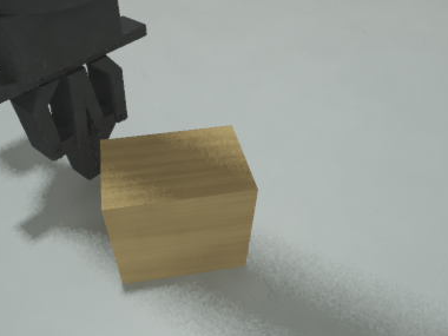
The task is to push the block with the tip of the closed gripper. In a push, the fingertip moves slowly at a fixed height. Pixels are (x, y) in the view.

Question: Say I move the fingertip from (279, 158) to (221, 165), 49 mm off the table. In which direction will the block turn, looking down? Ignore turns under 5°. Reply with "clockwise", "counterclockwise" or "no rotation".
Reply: no rotation
